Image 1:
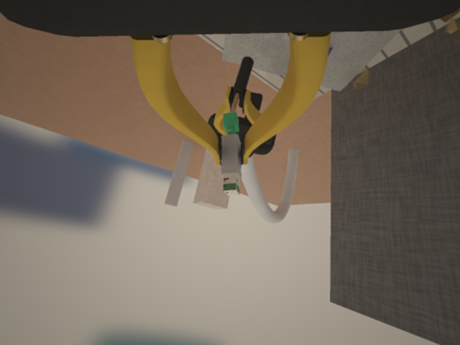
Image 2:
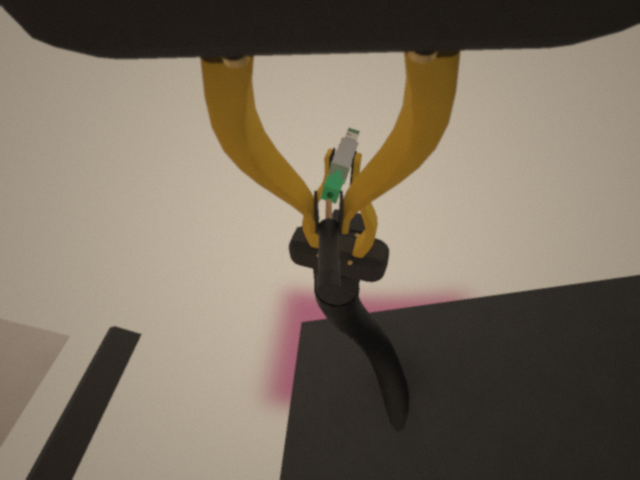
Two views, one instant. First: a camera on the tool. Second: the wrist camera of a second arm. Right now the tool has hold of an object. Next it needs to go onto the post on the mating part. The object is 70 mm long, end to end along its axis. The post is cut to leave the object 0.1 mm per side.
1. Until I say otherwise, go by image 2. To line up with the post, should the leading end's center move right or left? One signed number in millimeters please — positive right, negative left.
-0.9
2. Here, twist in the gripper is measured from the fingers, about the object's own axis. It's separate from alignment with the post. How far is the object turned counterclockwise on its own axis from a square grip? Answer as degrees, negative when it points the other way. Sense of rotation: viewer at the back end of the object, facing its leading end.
11
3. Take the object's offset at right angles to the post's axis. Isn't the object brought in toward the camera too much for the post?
No
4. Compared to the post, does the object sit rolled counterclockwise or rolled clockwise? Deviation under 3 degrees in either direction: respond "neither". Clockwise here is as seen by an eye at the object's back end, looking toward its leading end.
counterclockwise
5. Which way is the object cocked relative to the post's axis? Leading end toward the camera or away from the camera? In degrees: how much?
toward, 1 degree
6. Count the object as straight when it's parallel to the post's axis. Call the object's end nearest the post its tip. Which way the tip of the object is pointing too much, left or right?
It points too much to the left.
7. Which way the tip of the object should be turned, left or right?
It should be turned to the right.
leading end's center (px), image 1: (231, 116)
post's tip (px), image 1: (232, 110)
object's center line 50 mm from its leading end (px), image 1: (231, 168)
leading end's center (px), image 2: (329, 195)
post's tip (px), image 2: (328, 201)
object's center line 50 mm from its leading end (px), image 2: (346, 152)
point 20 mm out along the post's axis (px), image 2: (328, 180)
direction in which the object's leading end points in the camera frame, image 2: [-0.28, 0.77, -0.57]
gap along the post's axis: 10.2 mm
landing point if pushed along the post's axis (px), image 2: (330, 206)
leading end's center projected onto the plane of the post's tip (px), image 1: (233, 107)
